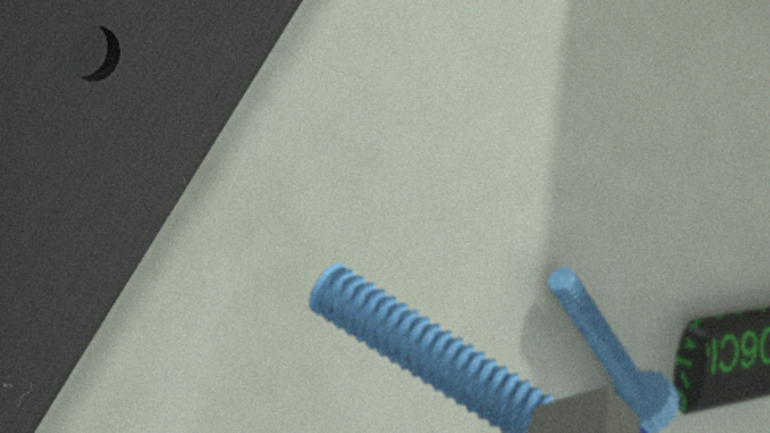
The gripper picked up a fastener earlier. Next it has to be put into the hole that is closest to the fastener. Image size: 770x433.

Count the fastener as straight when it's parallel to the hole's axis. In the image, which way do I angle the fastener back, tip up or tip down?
Tip down
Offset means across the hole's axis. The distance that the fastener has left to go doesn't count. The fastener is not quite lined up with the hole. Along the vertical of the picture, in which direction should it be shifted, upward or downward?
Upward
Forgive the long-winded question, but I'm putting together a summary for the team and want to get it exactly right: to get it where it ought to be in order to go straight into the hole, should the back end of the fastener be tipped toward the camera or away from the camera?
Toward
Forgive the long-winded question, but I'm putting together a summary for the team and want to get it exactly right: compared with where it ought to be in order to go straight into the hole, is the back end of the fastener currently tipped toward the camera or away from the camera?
Away
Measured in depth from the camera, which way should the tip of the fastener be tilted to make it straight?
Away from the camera
